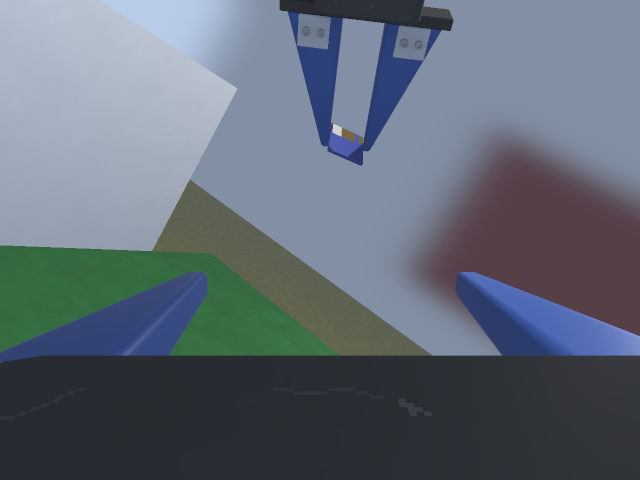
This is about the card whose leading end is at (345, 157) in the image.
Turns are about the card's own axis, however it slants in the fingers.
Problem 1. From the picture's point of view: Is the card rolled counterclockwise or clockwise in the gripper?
Clockwise
